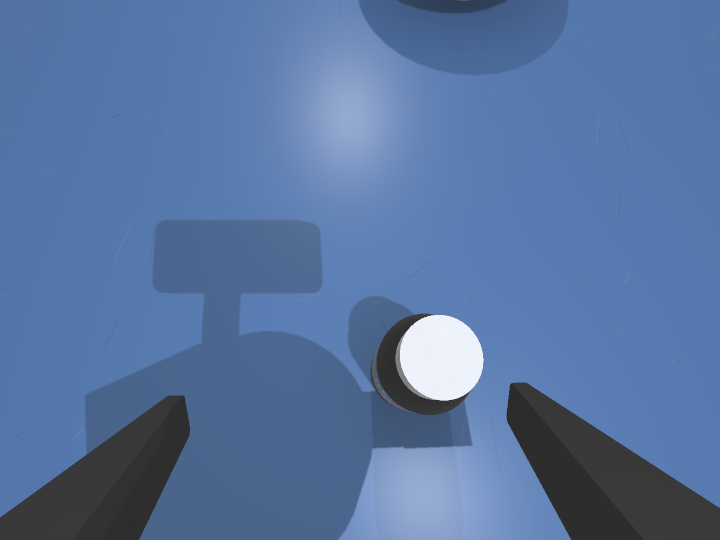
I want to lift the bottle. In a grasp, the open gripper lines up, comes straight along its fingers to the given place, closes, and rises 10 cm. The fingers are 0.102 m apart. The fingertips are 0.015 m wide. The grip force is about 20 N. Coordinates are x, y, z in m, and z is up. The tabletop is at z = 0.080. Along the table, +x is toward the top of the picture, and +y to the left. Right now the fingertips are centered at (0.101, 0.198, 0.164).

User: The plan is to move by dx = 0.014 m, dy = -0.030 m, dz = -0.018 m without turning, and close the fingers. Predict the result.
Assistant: It's held firmly, and lifts cleanly.

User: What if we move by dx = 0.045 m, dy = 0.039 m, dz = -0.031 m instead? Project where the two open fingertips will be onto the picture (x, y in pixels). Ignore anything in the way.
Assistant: (138, 296) and (379, 289)

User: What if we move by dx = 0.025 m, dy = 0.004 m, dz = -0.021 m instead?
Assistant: (207, 340) and (469, 331)

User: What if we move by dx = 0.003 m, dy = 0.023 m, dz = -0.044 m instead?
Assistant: (174, 402) and (413, 392)

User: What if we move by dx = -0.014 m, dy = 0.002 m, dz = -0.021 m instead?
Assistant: (199, 452) and (483, 440)
